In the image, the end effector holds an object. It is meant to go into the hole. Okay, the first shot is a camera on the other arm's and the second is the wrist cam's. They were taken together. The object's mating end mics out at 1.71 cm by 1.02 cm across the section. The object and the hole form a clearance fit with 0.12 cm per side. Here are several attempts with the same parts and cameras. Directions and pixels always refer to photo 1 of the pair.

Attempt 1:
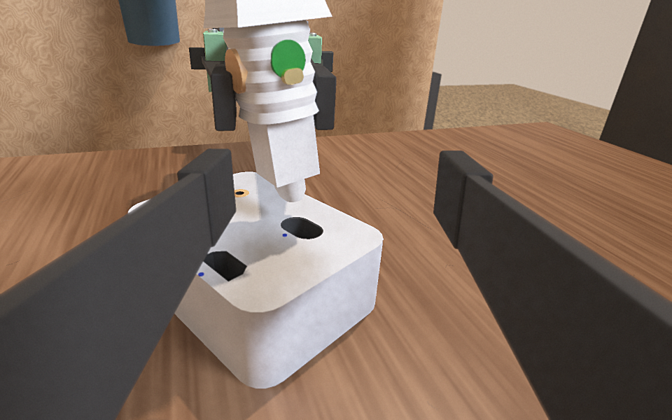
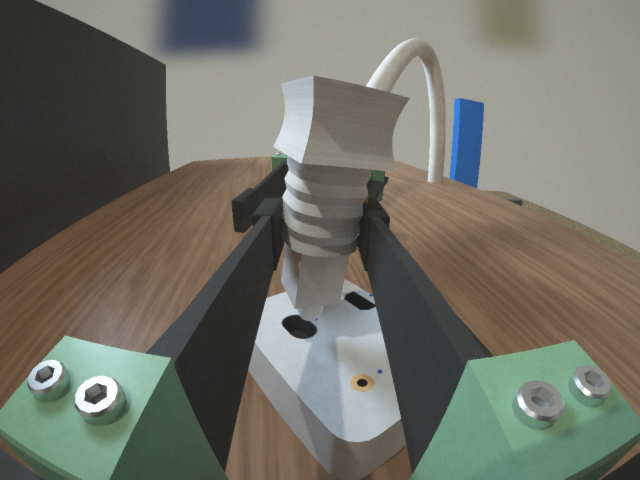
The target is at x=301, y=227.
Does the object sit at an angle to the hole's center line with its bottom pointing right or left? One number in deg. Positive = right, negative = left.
8

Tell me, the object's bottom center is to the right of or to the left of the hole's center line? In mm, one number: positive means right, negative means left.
-5

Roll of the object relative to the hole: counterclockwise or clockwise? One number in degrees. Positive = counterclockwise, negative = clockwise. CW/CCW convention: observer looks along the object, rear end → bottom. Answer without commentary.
-14

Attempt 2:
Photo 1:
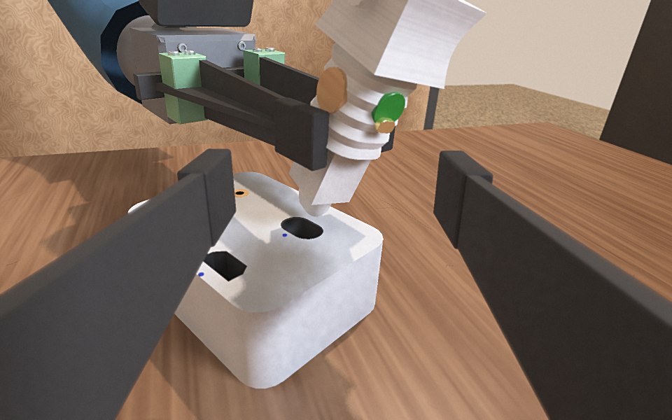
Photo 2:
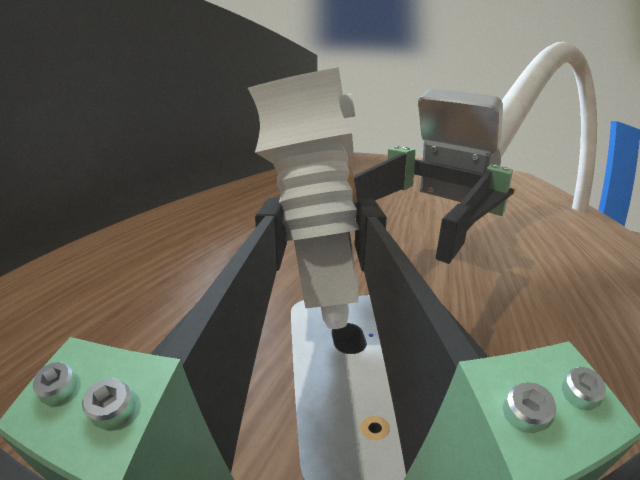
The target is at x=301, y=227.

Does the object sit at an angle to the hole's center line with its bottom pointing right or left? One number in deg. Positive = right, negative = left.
-19

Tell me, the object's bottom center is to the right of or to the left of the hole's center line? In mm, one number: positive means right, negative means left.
4

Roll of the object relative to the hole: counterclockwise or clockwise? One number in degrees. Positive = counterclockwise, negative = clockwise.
-12

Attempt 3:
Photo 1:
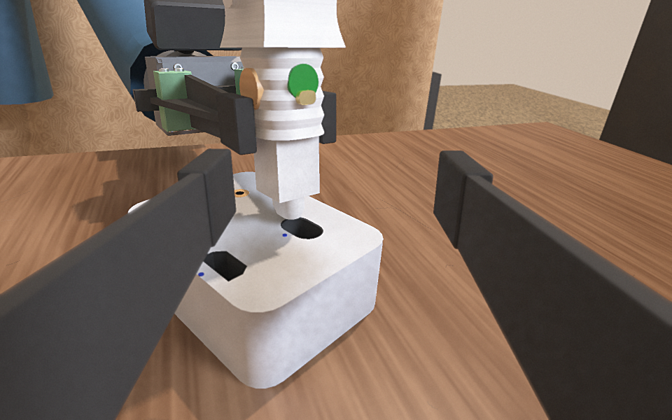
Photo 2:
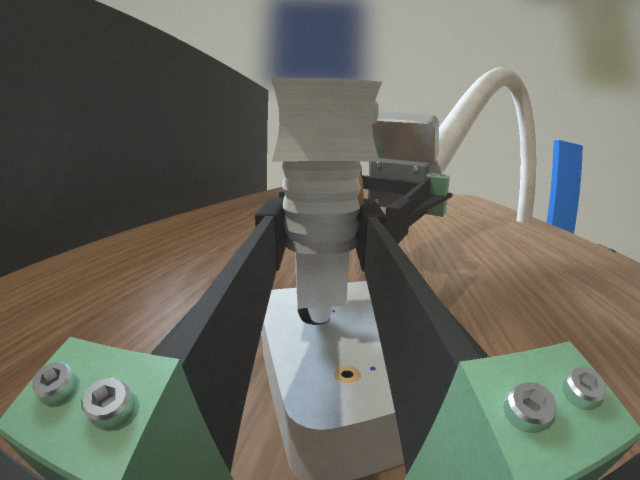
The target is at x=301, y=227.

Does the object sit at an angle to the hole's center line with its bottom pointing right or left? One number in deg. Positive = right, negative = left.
2

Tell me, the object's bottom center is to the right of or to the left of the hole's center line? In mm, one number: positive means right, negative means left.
-6

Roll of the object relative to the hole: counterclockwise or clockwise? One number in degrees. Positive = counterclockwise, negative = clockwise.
-10

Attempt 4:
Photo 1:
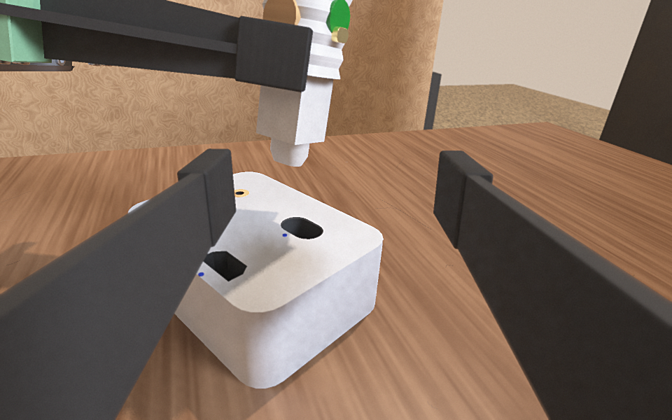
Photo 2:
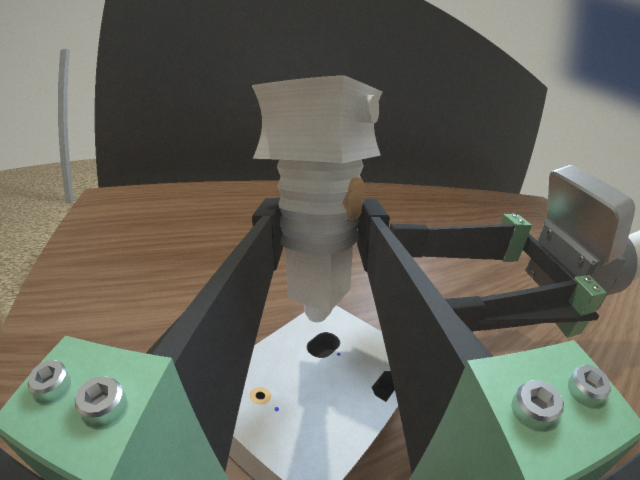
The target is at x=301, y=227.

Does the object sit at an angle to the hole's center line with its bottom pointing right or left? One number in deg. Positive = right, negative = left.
-7

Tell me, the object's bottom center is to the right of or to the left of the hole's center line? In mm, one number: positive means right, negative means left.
-6

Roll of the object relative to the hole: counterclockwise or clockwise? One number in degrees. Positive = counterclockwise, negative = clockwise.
9

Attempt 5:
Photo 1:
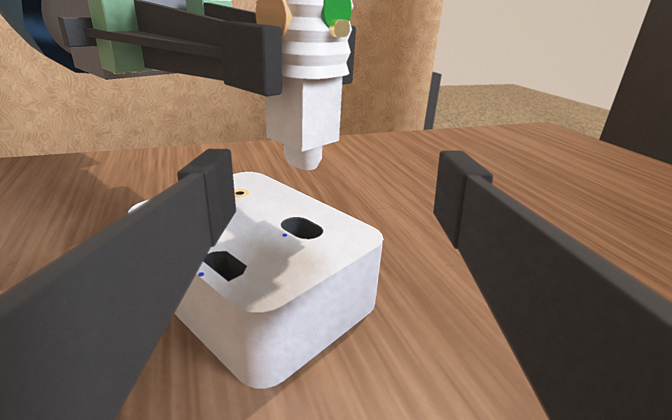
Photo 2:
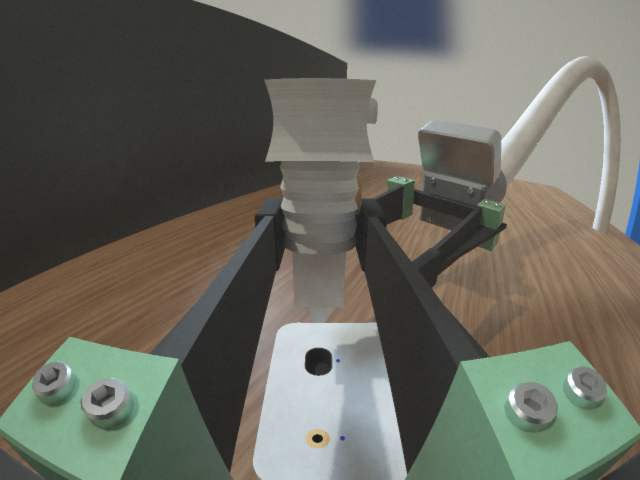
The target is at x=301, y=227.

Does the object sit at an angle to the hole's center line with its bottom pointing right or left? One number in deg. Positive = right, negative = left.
0

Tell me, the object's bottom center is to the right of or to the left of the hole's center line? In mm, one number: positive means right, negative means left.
0

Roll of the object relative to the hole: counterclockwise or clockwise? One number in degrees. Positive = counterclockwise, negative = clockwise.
0

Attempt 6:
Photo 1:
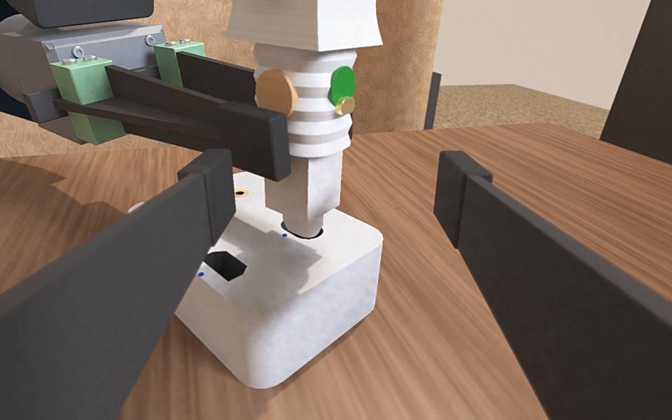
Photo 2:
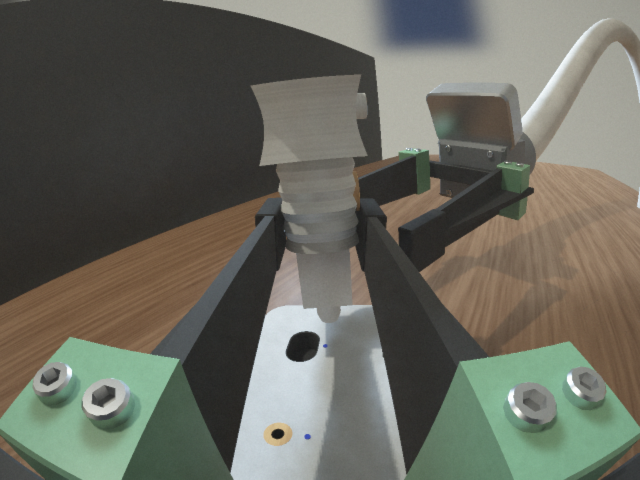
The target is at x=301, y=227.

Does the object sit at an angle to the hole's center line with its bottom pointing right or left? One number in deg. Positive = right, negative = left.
0

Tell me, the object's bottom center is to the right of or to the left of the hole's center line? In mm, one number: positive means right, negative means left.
0

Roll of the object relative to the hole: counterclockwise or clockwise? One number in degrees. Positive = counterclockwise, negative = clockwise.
7
